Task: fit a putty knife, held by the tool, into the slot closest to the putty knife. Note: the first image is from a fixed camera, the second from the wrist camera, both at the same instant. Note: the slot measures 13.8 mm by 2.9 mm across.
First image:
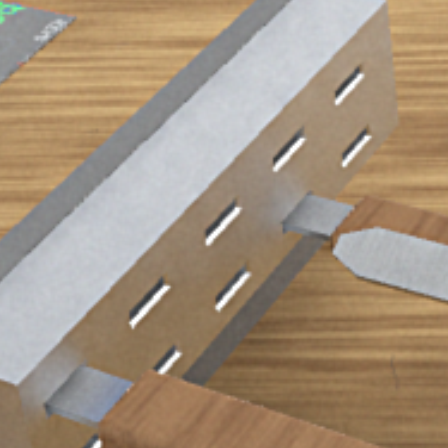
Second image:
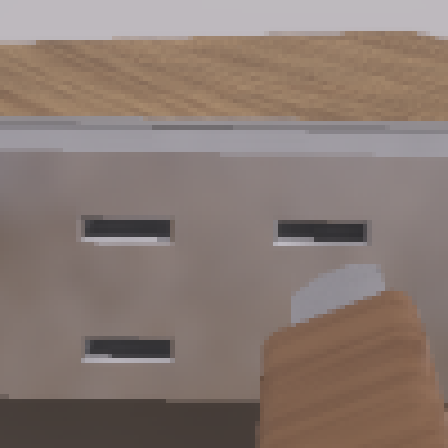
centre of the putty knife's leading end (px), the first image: [337, 244]
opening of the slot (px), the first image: [223, 219]
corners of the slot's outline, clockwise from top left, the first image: [237, 198], [239, 208], [208, 241], [206, 231]
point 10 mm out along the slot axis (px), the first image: [259, 230]
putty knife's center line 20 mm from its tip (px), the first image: [415, 265]
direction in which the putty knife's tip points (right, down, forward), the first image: [-0.87, -0.15, 0.47]
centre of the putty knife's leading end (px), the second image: [335, 273]
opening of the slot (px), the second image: [321, 232]
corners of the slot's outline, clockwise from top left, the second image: [278, 223], [365, 224], [364, 242], [278, 241]
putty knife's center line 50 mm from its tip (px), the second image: [346, 372]
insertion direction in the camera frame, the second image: [0.00, -0.27, 0.96]
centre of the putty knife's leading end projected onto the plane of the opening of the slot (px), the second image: [333, 230]
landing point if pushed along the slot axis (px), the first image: [227, 214]
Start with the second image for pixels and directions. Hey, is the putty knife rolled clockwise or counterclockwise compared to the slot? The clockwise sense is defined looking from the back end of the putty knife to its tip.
counterclockwise
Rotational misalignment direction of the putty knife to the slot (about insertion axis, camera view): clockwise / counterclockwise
counterclockwise
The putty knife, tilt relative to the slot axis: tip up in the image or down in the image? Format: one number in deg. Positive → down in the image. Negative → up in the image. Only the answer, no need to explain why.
0
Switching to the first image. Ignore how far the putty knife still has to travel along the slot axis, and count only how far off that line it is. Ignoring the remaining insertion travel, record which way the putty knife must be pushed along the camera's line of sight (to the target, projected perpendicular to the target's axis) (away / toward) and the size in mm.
Toward, 1 mm
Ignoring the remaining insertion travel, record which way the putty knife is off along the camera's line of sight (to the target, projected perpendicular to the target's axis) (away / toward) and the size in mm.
Away, 1 mm
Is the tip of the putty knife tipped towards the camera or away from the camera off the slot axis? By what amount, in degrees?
towards, 1 degree
